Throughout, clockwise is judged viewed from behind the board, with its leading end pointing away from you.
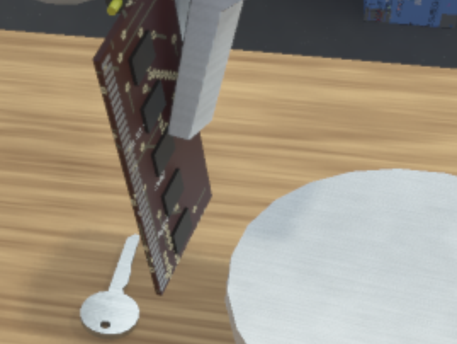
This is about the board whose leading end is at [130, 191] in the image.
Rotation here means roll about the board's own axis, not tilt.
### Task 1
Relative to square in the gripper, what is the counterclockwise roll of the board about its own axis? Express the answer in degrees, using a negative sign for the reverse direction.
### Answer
-8
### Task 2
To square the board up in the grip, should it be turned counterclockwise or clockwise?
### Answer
Counterclockwise
